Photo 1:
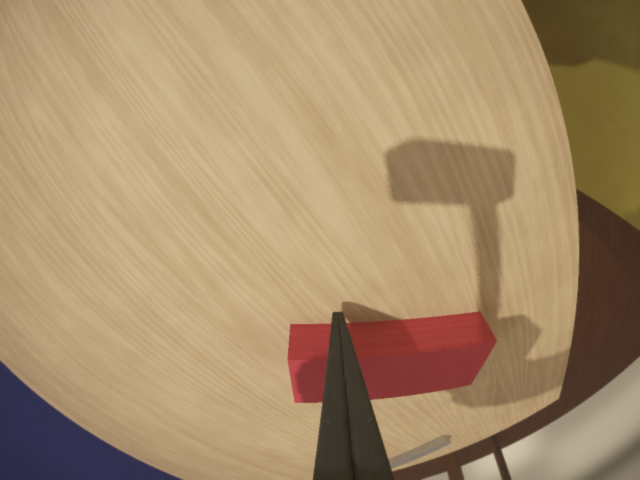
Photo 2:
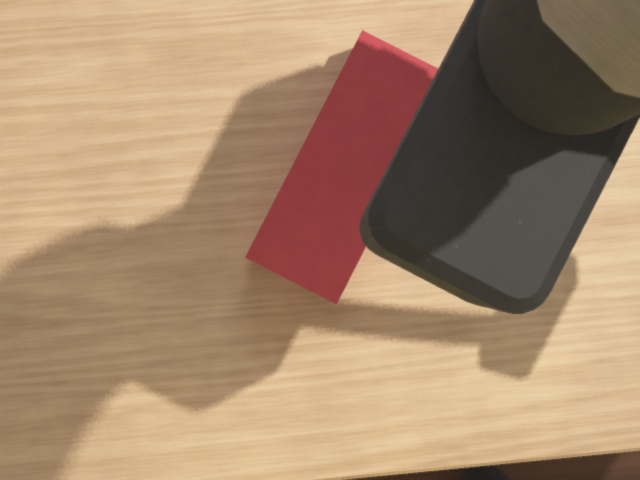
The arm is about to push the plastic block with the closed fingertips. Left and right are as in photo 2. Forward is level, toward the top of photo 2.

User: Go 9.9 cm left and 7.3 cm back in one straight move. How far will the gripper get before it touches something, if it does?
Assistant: About 2.4 cm
